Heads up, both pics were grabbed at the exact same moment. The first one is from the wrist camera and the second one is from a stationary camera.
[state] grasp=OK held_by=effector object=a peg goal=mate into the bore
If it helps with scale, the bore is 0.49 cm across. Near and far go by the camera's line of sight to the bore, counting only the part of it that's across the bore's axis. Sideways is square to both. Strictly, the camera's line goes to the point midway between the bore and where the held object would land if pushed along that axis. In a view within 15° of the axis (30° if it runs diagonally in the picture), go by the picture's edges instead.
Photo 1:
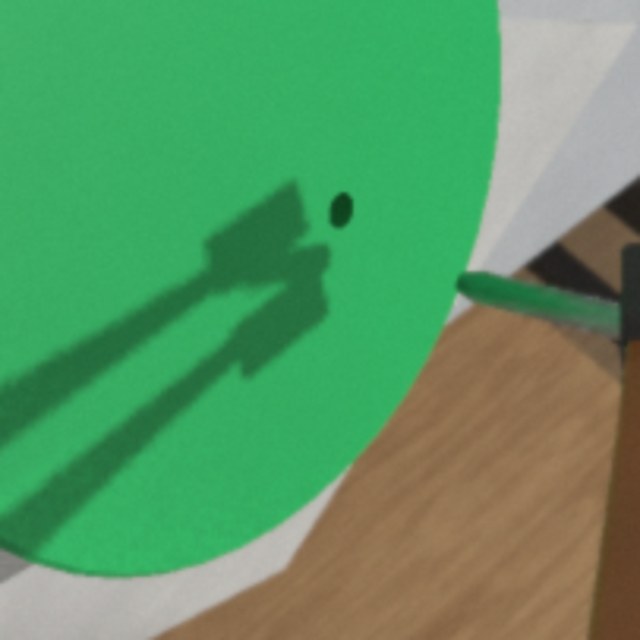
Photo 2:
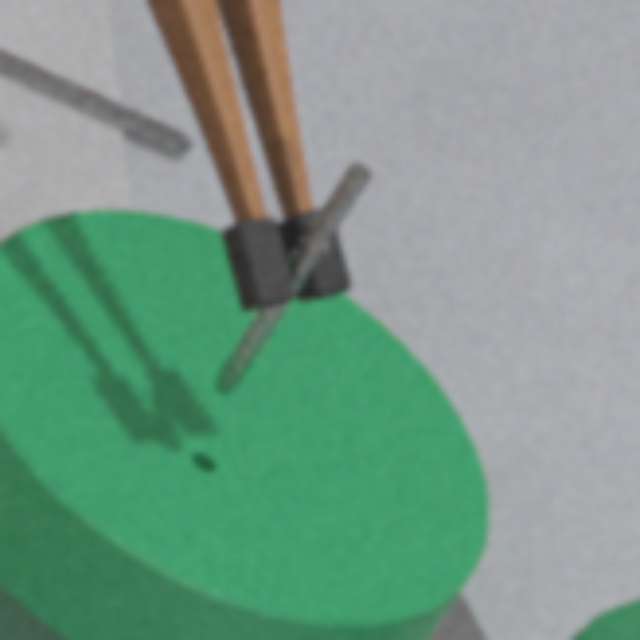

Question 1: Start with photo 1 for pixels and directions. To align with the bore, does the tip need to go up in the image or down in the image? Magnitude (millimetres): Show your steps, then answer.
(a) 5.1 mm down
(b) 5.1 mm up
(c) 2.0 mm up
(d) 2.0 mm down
Tip at (462, 282), bore at (341, 210)
Gap along the axis ≈ 18.9 mm
Pushed straight in, it lands at (348, 252)
Its miss has a component of 38.9 px down in the image
Scale that way ≈ 7.58 px/mm
Offset = 38.9 / 7.58 = 5.1 mm
Answer: b
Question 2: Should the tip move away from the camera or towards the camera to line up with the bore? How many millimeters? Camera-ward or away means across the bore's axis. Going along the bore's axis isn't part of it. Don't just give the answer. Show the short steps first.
Photo 1: tip at (462, 282), bore at (341, 210)
Photo 2: tip at (221, 389), bore at (204, 462)
Let g be the gap along the axis, d the offset away from photo 1's camera, and s the offset downward in photo 1
s ≈ 5.1 mm
In photo 1 it looks 16.9 mm out along the axis: 0.78 g + 0.63 d - 0.01 s = 16.9
In photo 2 it looks 12.4 mm out along the axis: 0.81 g - 0.57 d - 0.15 s = 12.4
Solving: g = 18.8 mm, d = 3.6 mm
Answer: 3.6 mm towards
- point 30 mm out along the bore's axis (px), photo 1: (530, 257)
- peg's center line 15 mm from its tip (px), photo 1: (562, 307)
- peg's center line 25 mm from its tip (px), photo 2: (285, 289)
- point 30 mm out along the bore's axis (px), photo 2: (277, 343)
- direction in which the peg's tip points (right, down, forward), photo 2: [-0.40, 0.70, 0.59]
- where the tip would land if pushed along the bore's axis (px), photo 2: (176, 464)
